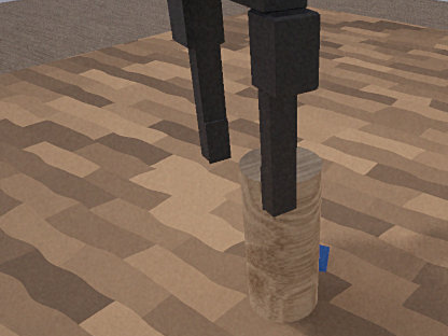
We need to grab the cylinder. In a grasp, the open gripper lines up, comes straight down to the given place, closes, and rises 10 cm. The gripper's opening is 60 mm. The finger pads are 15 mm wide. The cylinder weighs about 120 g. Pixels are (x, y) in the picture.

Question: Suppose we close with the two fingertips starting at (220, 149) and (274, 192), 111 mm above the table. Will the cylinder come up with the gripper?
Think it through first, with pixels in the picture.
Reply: Way in: clear.
Between the pads: nothing. They close 2 mm short of it.
Answer: No
